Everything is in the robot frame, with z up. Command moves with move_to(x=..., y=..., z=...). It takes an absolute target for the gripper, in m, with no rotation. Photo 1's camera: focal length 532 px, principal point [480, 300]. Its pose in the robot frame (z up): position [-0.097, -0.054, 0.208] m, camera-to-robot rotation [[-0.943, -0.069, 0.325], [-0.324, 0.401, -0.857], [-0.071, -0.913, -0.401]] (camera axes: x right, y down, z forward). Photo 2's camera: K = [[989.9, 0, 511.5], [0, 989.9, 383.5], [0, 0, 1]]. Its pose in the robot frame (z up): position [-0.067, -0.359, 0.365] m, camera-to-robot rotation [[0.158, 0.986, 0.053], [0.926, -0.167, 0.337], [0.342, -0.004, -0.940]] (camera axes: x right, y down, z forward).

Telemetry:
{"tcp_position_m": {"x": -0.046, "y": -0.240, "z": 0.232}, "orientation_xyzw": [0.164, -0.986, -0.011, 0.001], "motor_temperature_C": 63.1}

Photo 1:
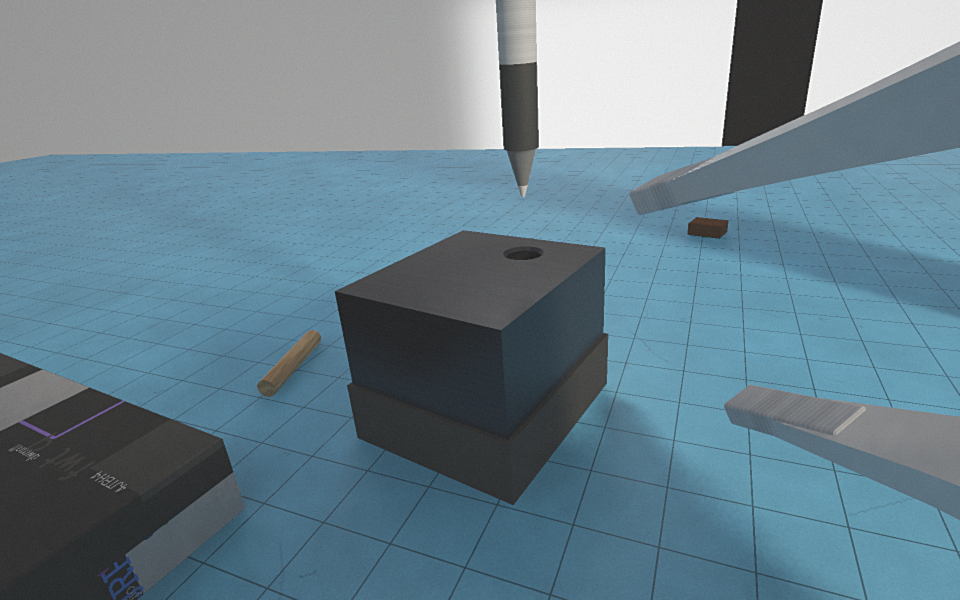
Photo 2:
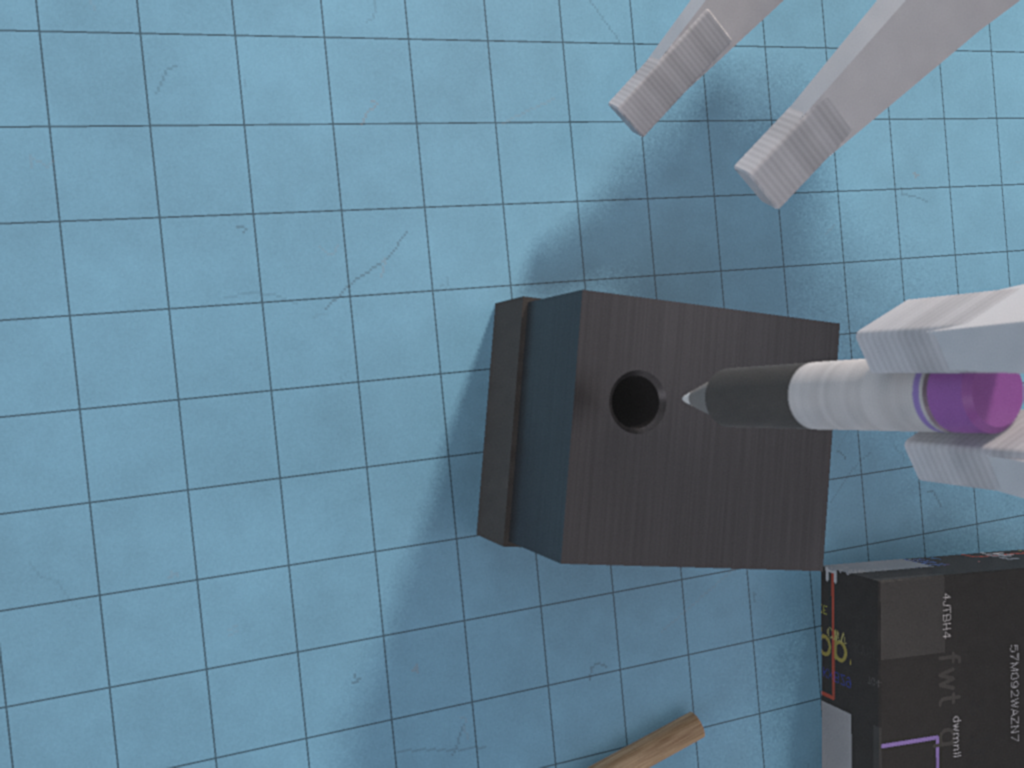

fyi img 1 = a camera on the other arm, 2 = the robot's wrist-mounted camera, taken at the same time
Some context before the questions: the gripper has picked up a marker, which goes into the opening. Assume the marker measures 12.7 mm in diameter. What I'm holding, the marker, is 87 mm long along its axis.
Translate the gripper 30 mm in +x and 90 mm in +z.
move_to(x=-0.016, y=-0.240, z=0.322)
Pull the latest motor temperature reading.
63.1 C
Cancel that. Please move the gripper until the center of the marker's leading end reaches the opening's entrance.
move_to(x=-0.045, y=-0.241, z=0.210)
